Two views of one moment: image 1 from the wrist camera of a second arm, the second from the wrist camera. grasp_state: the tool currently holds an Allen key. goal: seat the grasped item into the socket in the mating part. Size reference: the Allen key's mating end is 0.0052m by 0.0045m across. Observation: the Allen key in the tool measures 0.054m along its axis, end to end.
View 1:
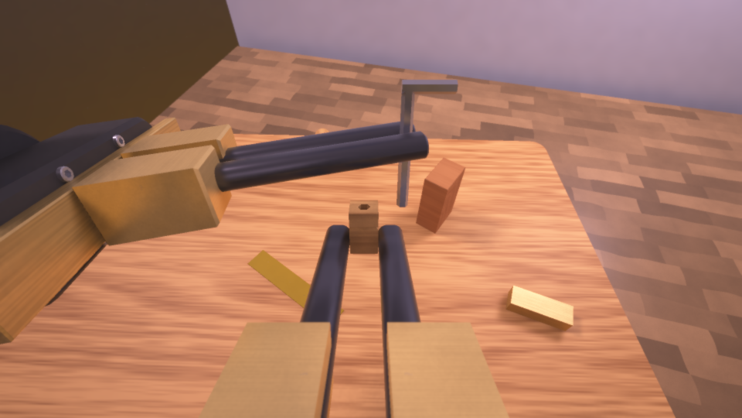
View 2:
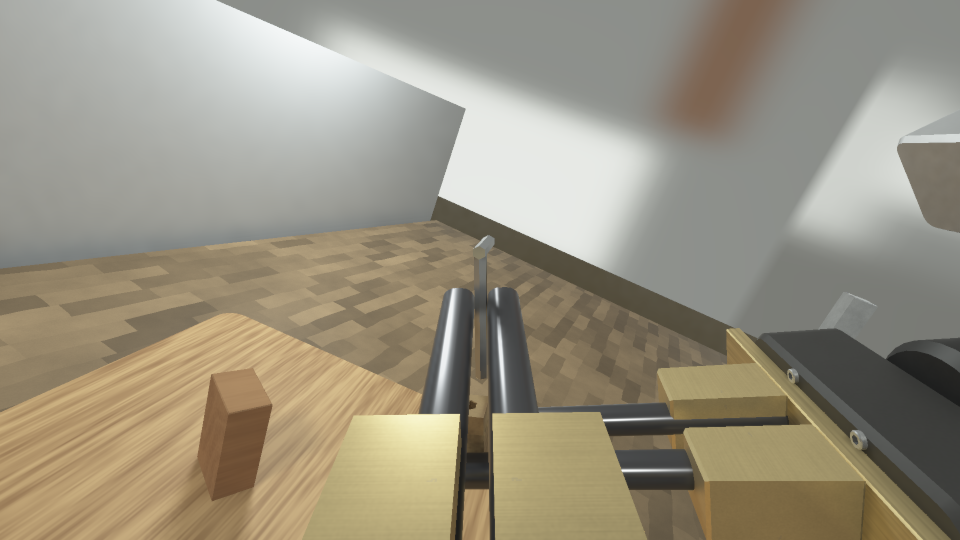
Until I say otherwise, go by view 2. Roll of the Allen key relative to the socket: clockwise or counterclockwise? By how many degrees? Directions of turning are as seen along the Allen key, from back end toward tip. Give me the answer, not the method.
Clockwise, 1°
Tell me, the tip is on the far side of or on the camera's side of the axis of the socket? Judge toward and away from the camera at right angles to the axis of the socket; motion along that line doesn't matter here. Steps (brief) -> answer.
View 2: tip at (481, 376), socket at (469, 405)
View 1: tip at (402, 205), socket at (363, 206)
Let g be the gap along the axis, d the offset away from view 2's camera, and s the offset to the right in view 2
s ≈ 4.7 mm
In view 2 it looks 10.6 mm out along the axis: 0.83 g + 0.55 d - 0.01 s = 10.6
In view 1 it looks 17.5 mm across the axis (right is positive): 0.99 d + 0.17 s = 17.5
Solving: g = 1.6 mm, d = 16.9 mm
Final answer: Far side
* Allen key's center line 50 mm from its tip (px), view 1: (408, 91)
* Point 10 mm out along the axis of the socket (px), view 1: (363, 187)
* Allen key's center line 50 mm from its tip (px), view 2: (480, 255)
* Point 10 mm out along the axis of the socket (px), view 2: (469, 380)
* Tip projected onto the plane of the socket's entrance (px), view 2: (481, 380)
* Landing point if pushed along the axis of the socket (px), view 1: (401, 208)
